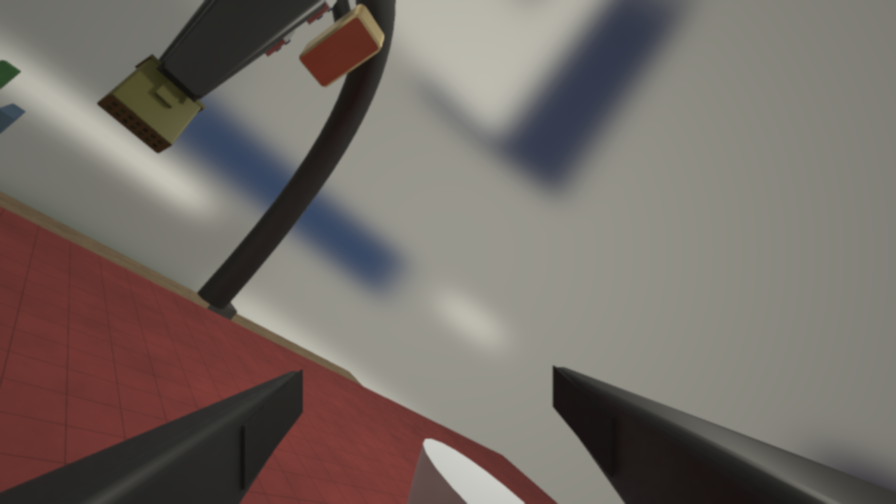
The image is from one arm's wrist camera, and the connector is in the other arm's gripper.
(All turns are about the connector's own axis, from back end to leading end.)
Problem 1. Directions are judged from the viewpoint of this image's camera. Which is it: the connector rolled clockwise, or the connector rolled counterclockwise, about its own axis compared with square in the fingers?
clockwise
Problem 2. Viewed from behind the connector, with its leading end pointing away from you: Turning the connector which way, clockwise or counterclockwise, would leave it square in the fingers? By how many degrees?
clockwise, 4.9 degrees
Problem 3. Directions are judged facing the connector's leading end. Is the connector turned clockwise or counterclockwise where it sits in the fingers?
clockwise
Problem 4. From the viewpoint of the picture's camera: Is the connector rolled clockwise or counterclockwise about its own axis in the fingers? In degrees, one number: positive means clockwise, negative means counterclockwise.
4.9
